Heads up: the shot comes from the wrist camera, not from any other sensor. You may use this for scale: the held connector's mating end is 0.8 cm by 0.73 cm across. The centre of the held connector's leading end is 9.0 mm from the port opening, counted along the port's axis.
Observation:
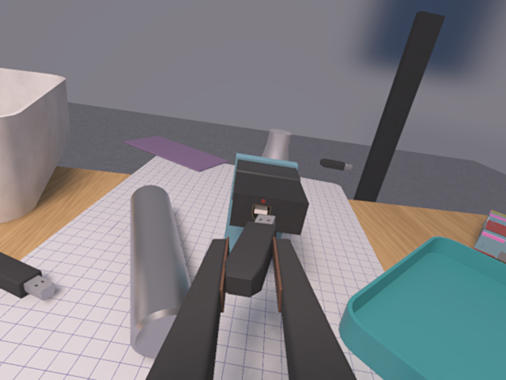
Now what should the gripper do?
Swing the held connector's tail end 13° to the right and 5° away from the viewer, pivoting on its tip. Turn it 9° clockwise, as seen from its tail end. Shift the held connector 3 mm to the left. Then push it straight in.

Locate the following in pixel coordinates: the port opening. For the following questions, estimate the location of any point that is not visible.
[260, 212]

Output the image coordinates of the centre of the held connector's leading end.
[266, 222]

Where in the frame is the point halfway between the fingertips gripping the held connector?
[251, 246]

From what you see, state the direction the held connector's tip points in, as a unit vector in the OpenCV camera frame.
[0.23, -0.35, 0.91]

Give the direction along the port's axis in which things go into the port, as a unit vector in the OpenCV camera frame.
[0.00, -0.42, 0.91]

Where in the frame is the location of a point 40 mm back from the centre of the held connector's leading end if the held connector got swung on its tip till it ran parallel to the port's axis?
[272, 278]

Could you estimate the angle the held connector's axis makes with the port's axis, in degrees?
14°
